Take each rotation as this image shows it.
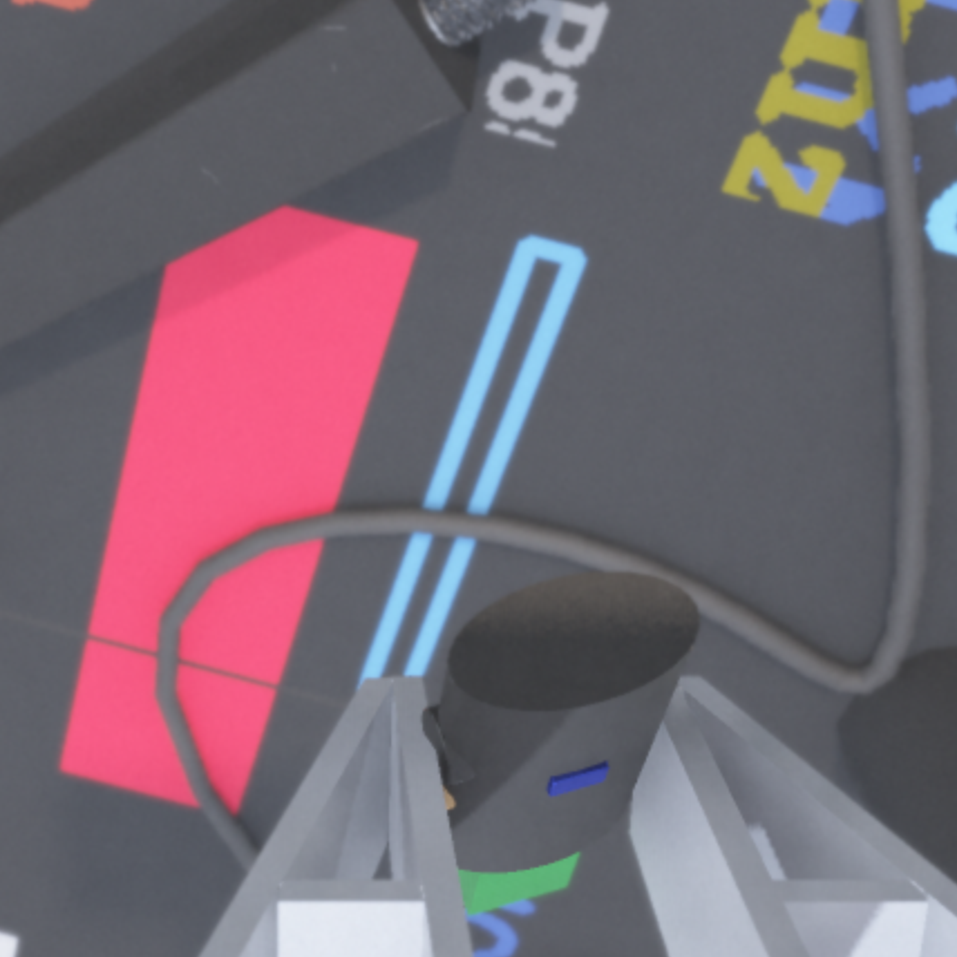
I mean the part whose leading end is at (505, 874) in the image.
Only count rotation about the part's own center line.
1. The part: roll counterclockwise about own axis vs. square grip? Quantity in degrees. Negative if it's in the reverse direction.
17
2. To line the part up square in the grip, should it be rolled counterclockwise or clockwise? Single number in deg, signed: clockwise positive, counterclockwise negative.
17
